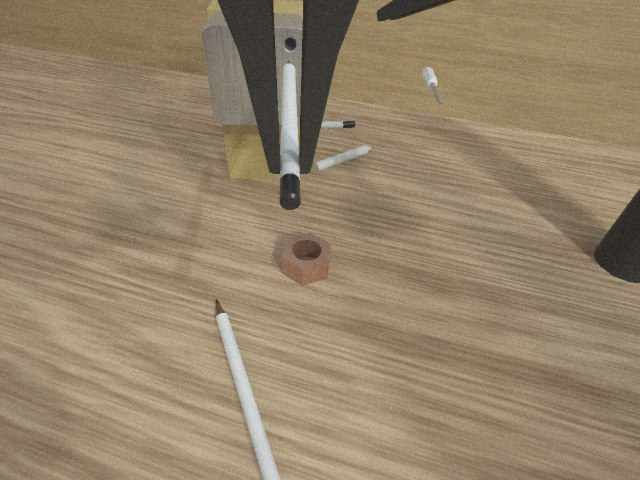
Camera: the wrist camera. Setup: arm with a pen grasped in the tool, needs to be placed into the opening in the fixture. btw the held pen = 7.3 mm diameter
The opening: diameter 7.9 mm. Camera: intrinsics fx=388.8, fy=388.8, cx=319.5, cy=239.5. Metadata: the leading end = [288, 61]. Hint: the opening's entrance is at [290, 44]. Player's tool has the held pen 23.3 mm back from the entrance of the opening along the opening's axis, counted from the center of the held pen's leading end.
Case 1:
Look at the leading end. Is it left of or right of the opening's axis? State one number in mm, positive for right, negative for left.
-1.1
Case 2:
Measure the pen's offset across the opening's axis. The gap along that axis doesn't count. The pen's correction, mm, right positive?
1.1 mm
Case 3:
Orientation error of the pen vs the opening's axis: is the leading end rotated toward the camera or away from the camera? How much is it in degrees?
0°
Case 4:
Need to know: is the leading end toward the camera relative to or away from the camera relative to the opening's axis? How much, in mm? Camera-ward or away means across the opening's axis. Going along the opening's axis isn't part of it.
away, 2.5 mm
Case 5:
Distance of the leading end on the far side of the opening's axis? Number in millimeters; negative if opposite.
2.5
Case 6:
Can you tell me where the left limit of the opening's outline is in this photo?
[284, 44]
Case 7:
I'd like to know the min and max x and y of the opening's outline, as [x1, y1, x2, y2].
[284, 38, 296, 51]
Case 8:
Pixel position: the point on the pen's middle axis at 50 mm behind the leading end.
[289, 94]
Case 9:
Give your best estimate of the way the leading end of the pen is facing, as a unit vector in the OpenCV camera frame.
[-0.06, -0.68, 0.73]
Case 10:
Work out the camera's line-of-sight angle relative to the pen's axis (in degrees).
18°
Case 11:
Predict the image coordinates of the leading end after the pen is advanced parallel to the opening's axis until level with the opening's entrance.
[288, 48]
